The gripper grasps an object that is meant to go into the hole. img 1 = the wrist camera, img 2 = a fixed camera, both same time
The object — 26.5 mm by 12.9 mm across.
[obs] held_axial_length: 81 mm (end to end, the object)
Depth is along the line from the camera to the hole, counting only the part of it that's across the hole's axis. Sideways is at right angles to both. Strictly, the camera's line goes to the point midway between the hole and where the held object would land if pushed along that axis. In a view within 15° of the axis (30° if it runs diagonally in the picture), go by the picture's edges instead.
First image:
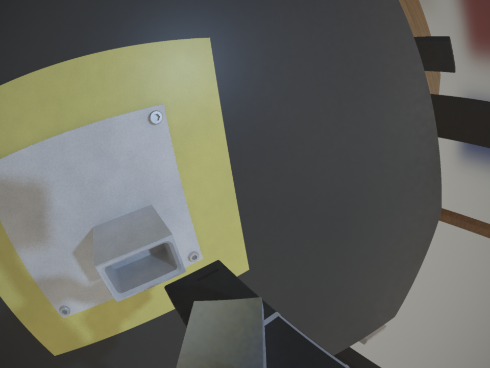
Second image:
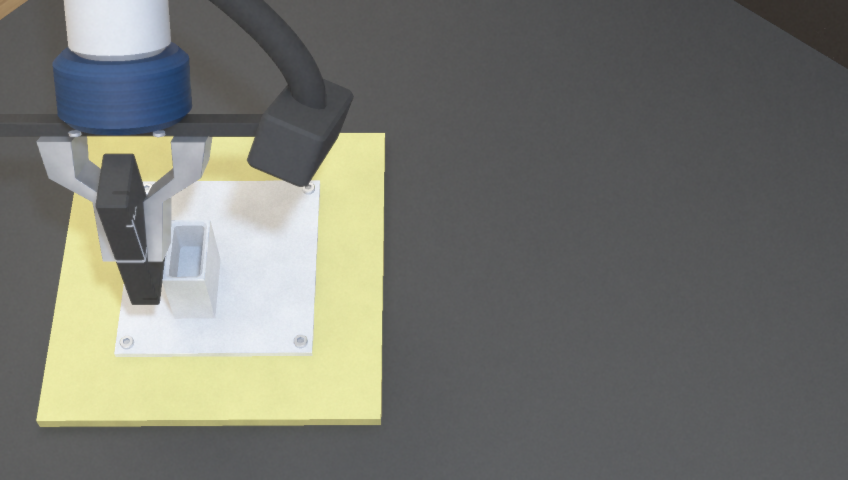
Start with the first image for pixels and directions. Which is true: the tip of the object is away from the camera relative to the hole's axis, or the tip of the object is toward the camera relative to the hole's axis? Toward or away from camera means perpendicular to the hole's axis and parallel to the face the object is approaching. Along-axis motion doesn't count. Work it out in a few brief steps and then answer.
The first image: tip at (195, 282), hole at (142, 271)
The second image: tip at (148, 280), hole at (186, 249)
Let g be the gap along the axis, d the offset away from the first image's camera, and s the offset to the right in the first image
s ≈ 16.9 mm
In the first image it looks 12.4 mm out along the axis: 0.58 g + 0.8 d - 0.12 s = 12.4
In the second image it looks -20.0 mm across the axis (right is positive): -0.97 d - 0.25 s = -20.0
Solving: g = 2.4 mm, d = 16.3 mm
Final answer: Away
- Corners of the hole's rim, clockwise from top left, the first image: (103, 270), (168, 243), (179, 270), (119, 296)
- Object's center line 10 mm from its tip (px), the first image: (205, 295)
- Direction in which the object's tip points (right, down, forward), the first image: [-0.57, -0.22, 0.79]
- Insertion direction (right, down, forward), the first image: [-0.56, -0.23, 0.79]
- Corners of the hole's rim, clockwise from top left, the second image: (173, 224), (204, 224), (199, 275), (167, 275)
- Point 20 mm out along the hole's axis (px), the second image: (179, 225)
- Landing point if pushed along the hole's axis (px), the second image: (149, 283)
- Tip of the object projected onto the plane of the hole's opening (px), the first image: (193, 279)
